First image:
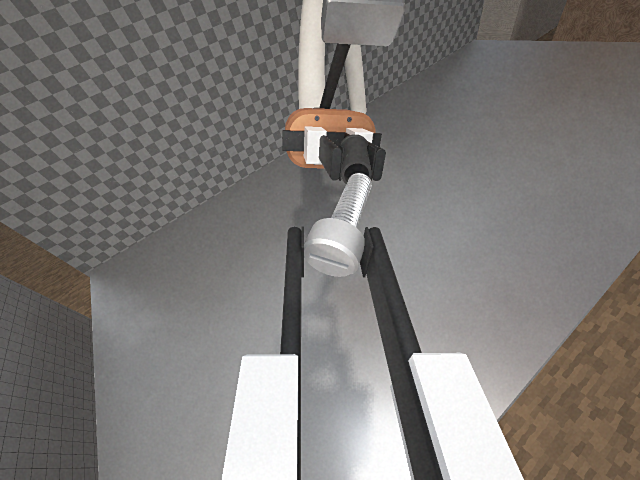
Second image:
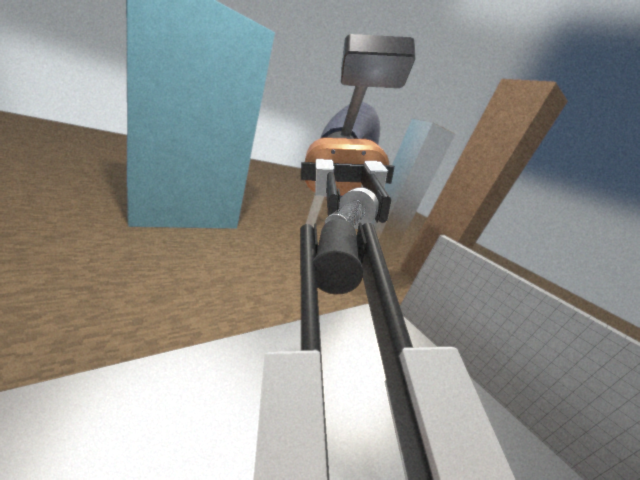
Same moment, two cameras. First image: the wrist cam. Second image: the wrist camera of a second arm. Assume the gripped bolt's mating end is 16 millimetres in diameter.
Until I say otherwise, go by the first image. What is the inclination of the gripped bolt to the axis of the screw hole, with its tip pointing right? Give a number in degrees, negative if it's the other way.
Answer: +18
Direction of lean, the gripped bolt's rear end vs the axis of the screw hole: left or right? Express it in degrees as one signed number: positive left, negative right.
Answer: +18
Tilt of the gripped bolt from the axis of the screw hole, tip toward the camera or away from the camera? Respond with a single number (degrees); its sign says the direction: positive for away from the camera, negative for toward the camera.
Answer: -3
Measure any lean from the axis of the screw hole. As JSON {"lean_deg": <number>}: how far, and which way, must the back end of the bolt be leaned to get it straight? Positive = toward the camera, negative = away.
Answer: {"lean_deg": 3}
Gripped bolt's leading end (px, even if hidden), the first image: (360, 182)
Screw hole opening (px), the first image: (356, 174)
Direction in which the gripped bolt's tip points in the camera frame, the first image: [0.36, -0.74, 0.56]
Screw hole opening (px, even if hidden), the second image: (338, 235)
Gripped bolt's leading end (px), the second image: (335, 226)
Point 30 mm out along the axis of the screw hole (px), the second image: (339, 215)
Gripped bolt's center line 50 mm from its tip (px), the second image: (355, 210)
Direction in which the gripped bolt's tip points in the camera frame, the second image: [-0.40, 0.31, -0.86]
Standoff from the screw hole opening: 10.8 mm
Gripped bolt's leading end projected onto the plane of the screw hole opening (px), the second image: (335, 234)
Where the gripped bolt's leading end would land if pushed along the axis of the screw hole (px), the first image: (359, 174)
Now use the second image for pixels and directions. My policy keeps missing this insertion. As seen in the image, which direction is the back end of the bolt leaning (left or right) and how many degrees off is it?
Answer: Right, 17 degrees
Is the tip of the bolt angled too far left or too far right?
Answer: Too far left
